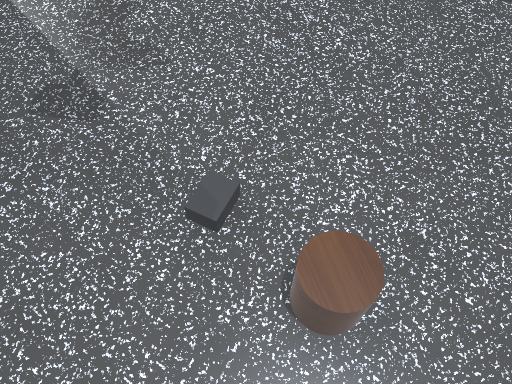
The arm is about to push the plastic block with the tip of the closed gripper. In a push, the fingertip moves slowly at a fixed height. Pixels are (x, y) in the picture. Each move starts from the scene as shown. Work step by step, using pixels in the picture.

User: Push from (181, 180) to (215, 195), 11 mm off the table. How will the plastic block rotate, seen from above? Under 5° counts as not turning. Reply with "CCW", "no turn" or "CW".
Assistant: Center of mass: (213, 201)
Looking along the push, its line passes 5 mm left of the center of mass.
Pushing on the left turns it clockwise.
Answer: CW

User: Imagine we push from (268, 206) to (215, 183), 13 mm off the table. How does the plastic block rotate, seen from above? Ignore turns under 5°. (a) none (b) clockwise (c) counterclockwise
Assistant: Center of mass: (213, 201)
Looking along the push, its line passes 14 mm right of the center of mass.
Pushing on the right turns it counterclockwise.
Answer: c

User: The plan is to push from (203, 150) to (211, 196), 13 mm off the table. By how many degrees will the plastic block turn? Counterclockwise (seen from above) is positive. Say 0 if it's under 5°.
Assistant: Center of mass: (213, 201)
Looking along the push, its line passes 1 mm right of the center of mass.
That leaves almost no lever to turn it.
Answer: 0

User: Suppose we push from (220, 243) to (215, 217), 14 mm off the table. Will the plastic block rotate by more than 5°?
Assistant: Center of mass: (213, 201)
Looking along the push, its line passes 1 mm left of the center of mass.
That leaves almost no lever to turn it.
Answer: No.
